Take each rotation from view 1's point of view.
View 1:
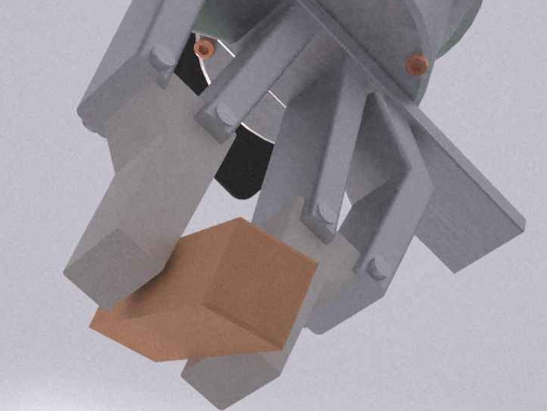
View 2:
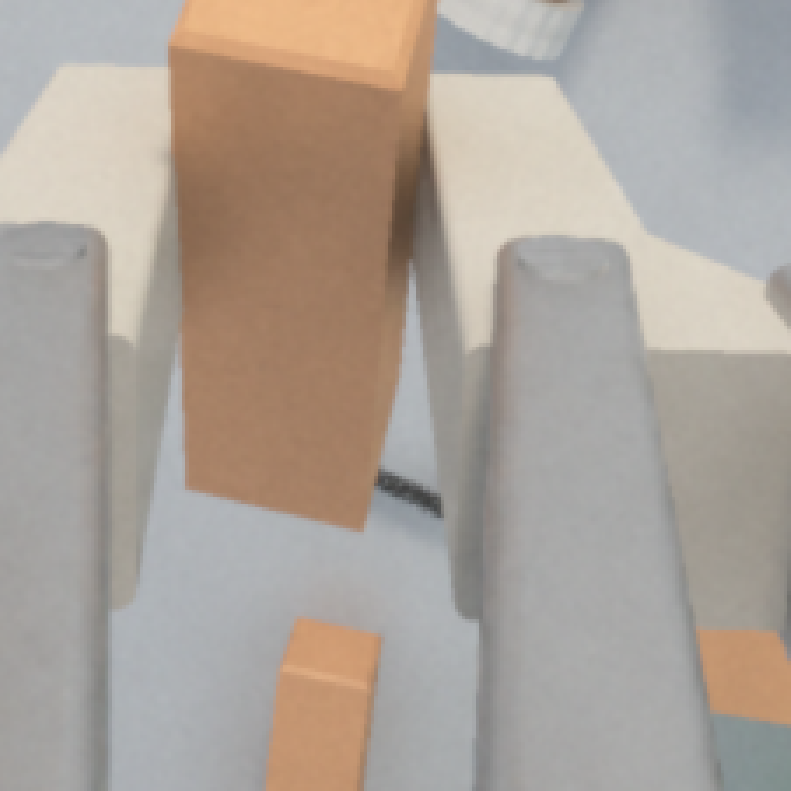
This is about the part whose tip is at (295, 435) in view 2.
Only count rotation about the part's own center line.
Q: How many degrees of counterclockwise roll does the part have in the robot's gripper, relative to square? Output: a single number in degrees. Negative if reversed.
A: 12.7

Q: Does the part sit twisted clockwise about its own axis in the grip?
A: No
